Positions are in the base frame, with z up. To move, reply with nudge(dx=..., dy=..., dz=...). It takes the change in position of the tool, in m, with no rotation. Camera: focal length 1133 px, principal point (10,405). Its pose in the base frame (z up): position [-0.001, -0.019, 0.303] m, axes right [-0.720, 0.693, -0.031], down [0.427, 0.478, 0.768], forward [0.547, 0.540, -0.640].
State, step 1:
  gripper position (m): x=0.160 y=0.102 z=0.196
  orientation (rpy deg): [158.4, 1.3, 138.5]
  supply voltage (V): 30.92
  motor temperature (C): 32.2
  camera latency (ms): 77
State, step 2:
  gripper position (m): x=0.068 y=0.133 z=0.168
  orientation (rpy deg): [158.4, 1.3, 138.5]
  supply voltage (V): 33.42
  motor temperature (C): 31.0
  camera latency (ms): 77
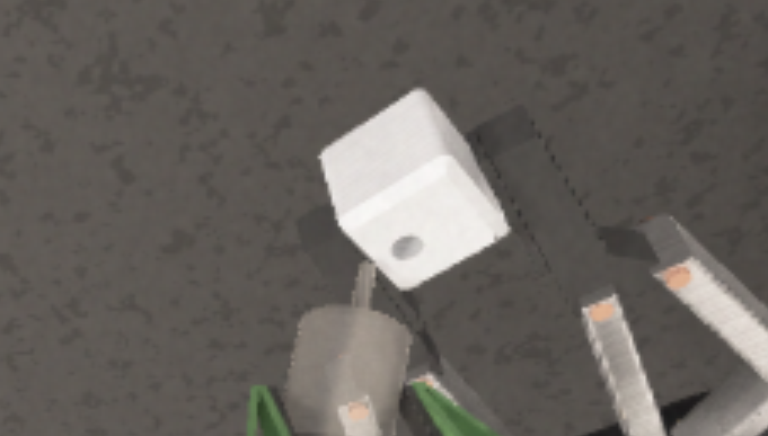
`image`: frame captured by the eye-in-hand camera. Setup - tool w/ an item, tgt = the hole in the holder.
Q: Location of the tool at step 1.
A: x=0.160 y=0.102 z=0.196
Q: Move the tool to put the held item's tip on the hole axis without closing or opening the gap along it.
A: nudge(dx=-0.007, dy=0.002, dz=0.000)
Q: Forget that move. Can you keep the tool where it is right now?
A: nudge(dx=0.000, dy=0.000, dz=0.000)
